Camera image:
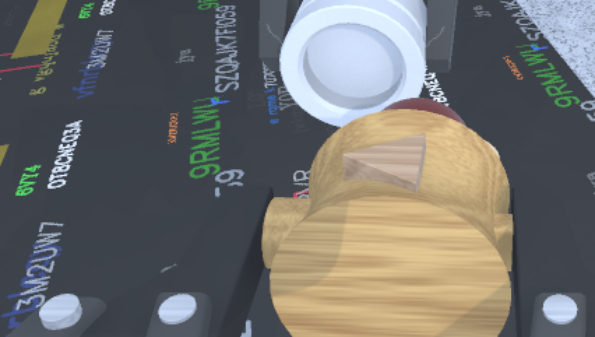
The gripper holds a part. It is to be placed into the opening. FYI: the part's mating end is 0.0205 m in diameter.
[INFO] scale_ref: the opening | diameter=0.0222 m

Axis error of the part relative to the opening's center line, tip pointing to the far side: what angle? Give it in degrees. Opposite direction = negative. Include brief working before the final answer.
Tip at (419,139)
30 mm back along its center line: (401,238)
If it were straight, that would be at (407,247)
The difference has a component of 7.7 px to the near side
At about 4.5 px/mm, that's 7.7 / 4.5 = 1.7 mm
Its rear end leans asin(1.7 / 30) = 3° that way, so its tip points to the far side
Final answer: 3
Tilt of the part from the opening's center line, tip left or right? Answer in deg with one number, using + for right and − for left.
3
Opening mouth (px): (352,70)
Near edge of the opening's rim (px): (359,28)
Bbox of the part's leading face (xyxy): [371, 98, 467, 179]
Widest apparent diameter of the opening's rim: 101 px
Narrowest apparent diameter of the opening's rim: 84 px
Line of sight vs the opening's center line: 32°
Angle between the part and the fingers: 4°
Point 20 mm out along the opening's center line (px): (337,122)
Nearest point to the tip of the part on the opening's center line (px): (337,125)
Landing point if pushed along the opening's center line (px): (426,84)
